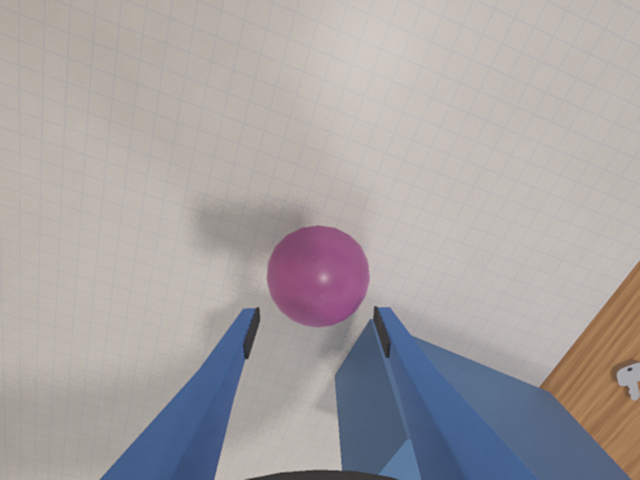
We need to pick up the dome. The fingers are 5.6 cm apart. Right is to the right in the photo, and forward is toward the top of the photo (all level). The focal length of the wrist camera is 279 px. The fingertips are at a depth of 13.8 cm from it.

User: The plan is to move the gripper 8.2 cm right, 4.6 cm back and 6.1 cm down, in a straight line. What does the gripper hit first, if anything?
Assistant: The dome

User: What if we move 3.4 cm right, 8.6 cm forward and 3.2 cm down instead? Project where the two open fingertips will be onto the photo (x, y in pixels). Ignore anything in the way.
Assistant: (327, 128) and (438, 128)
